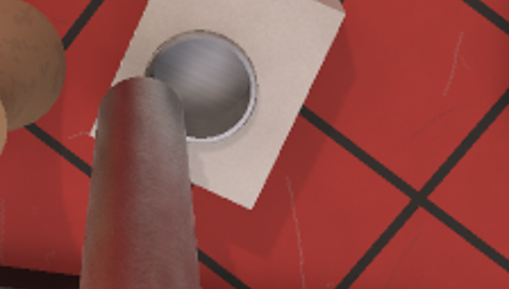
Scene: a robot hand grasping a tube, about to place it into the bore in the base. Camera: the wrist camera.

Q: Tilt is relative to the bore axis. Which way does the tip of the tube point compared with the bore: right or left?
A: Left

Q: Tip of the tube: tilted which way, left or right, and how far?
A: 6° to the left

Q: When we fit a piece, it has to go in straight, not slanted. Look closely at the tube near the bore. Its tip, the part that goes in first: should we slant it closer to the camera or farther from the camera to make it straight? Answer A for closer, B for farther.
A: B

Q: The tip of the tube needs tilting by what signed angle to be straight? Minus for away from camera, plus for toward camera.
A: -4°

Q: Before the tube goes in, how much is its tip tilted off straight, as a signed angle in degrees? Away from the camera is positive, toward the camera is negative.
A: -4°

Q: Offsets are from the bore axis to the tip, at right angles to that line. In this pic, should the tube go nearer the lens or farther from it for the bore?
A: Nearer

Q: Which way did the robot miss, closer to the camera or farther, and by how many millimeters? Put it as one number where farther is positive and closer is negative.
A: +5.3 mm

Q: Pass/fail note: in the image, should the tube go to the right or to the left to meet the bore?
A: To the right

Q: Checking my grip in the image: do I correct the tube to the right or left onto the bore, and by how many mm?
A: Right, 12.3 mm
